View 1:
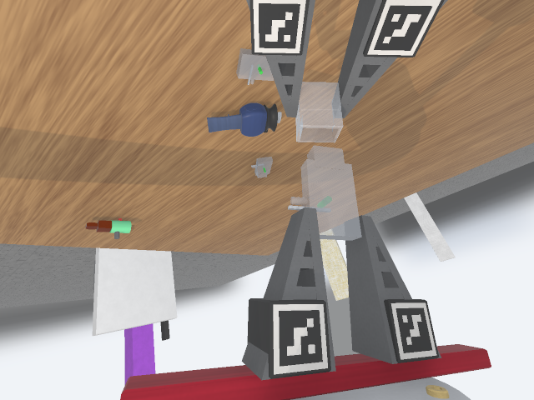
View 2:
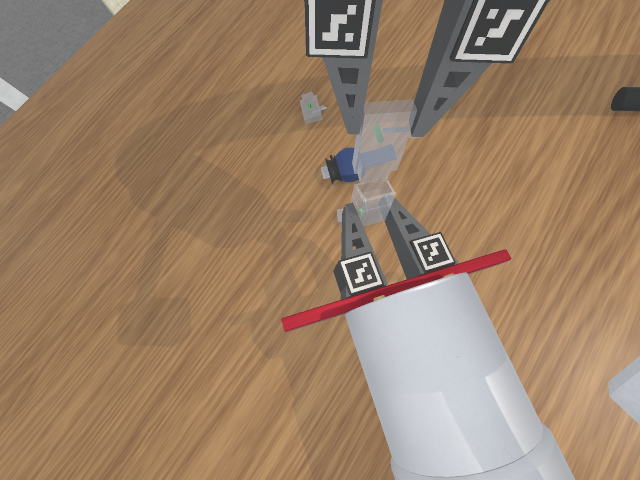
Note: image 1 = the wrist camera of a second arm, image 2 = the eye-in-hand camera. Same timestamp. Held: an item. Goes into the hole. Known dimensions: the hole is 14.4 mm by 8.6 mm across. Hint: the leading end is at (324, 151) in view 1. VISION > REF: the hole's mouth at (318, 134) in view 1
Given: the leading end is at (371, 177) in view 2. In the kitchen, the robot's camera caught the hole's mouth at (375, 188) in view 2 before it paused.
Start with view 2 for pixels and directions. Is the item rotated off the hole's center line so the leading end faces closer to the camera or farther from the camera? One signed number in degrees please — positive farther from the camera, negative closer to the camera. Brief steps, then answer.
If it were straight, the item would be seen about 44° from end-on
It's seen about 44° from end-on
Its rear end leans 44 - 44 = 0°
Answer: 0
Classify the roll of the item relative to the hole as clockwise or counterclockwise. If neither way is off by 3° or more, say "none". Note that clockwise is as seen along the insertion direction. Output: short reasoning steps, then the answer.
Across its leading end, its midline runs from (359, 178) to (384, 176)
Matched to the hole, that would run from (359, 180) to (383, 174)
So it's rolled about 12° clockwise
Answer: Clockwise
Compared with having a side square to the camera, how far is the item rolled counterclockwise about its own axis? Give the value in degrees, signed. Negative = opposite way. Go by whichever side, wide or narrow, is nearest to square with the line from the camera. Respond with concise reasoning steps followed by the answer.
Across its leading end, its midline runs from (359, 178) to (384, 176)
Square to the camera, that would run from (359, 174) to (384, 180)
So it's rolled about 22° counterclockwise
Answer: 22
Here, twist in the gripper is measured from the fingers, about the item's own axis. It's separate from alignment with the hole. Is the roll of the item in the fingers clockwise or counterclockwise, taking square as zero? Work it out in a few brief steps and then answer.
Across its leading end, its midline runs from (359, 178) to (384, 176)
Square in the fingers, that would run from (358, 176) to (384, 177)
So it's rolled about 10° counterclockwise
Answer: Counterclockwise
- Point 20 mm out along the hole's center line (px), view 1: (321, 177)
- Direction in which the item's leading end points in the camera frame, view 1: [0.01, -0.93, 0.36]
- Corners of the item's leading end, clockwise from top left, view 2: (357, 173), (382, 171), (386, 181), (360, 183)
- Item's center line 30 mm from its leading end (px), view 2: (385, 121)
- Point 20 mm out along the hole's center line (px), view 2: (384, 157)
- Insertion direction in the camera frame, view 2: [-0.02, 0.51, 0.86]
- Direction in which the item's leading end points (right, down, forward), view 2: [0.00, 0.50, 0.86]
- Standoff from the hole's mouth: 6.8 mm
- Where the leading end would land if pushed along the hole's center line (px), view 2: (369, 187)
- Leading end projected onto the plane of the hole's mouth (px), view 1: (323, 137)
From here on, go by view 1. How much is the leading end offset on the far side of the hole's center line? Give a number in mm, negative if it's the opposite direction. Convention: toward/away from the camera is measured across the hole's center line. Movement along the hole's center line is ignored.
2.2
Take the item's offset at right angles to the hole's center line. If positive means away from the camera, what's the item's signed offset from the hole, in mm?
+2.2 mm
